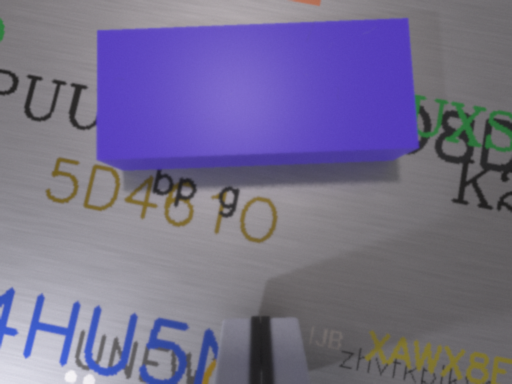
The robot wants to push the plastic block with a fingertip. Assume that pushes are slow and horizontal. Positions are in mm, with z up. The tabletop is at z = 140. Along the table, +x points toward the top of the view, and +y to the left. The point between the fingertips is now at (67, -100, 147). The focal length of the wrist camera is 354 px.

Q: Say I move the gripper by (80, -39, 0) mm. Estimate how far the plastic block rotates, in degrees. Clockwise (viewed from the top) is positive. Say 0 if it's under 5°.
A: -37

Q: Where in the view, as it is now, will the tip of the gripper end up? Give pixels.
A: (394, 70)

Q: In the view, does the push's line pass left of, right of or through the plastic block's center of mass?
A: Right of it

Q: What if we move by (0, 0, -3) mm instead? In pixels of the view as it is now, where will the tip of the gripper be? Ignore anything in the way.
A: (261, 348)
